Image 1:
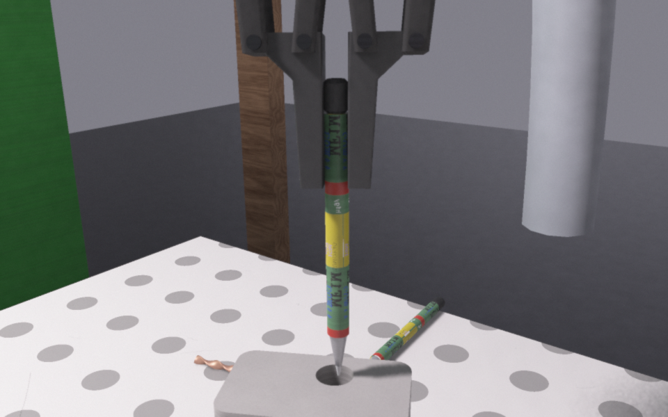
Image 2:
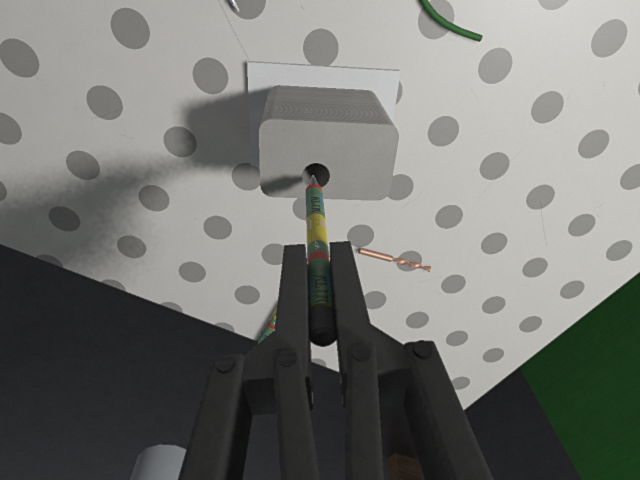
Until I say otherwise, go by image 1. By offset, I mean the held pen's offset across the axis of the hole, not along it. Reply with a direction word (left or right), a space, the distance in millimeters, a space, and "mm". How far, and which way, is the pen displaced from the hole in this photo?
right 1 mm
